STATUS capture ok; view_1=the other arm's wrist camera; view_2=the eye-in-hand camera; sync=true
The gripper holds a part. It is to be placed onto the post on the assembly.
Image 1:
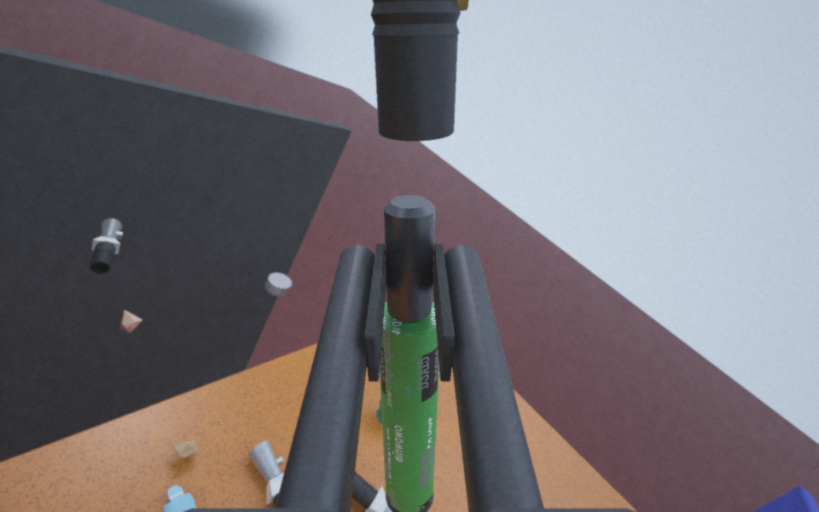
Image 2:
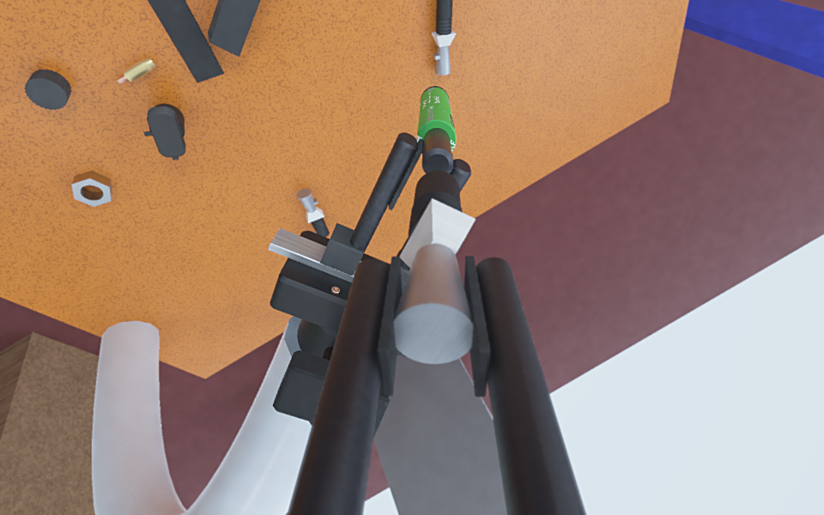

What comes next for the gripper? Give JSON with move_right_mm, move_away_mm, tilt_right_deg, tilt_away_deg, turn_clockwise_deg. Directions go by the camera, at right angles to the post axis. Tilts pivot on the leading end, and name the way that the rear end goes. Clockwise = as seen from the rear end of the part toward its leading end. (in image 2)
{"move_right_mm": 0.5, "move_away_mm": -4.3, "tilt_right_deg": 2, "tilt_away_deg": -1, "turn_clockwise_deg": 0}
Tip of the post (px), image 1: [409, 201]
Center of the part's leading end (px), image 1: [416, 132]
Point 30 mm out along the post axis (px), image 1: [409, 85]
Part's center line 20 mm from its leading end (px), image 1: [415, 39]
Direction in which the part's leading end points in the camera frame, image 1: [0.02, 0.86, 0.51]
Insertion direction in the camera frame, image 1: [0.00, 0.88, 0.48]
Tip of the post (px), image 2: [437, 165]
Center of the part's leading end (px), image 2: [437, 191]
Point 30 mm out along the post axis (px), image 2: [438, 191]
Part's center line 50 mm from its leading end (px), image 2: [435, 258]
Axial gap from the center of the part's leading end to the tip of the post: 19.6 mm
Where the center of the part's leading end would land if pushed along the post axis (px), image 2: [436, 174]
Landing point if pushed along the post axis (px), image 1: [415, 206]
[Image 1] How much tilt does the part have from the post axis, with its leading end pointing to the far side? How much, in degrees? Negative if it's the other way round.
1.9
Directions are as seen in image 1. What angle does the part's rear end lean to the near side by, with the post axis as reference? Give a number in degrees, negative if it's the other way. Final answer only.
1.9
